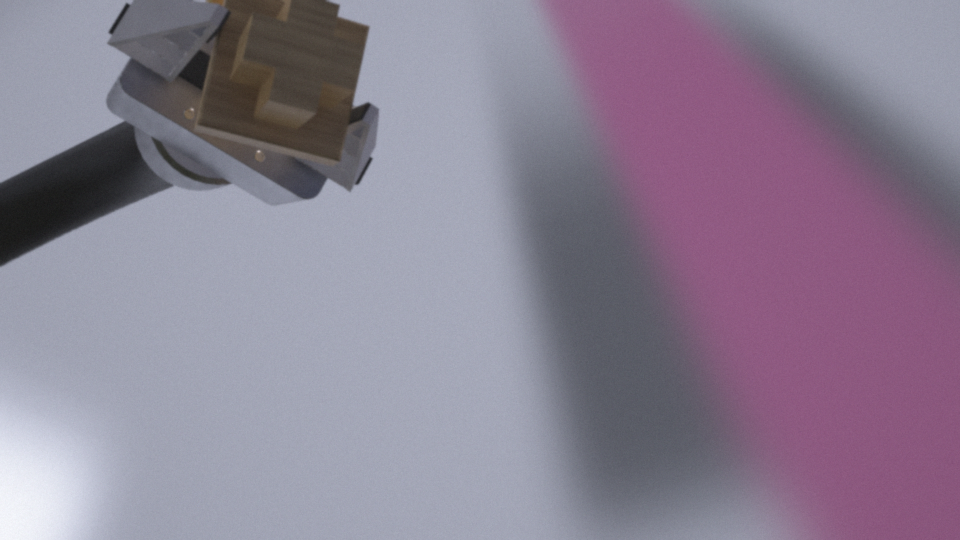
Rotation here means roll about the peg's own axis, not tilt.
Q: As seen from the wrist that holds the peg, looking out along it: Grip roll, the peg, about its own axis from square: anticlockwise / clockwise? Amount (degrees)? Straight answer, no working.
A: 17 degrees clockwise
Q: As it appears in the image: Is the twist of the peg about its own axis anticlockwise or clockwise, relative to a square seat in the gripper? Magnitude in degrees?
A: 17 degrees anticlockwise
